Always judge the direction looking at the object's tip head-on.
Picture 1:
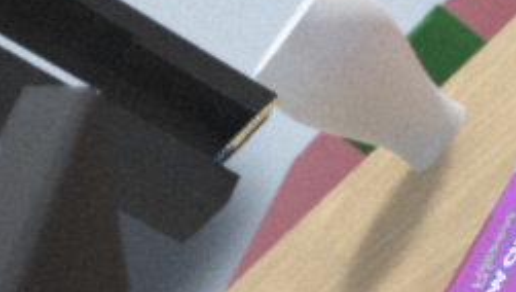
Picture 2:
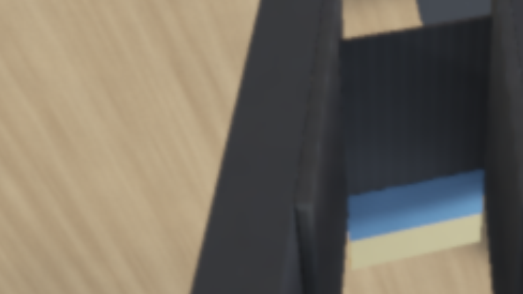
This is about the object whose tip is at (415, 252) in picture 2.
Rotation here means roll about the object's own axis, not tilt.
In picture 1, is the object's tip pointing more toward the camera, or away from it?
Toward

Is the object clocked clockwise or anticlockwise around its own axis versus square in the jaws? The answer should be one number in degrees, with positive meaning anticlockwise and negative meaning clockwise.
-15.6

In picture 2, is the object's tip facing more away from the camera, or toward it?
Away
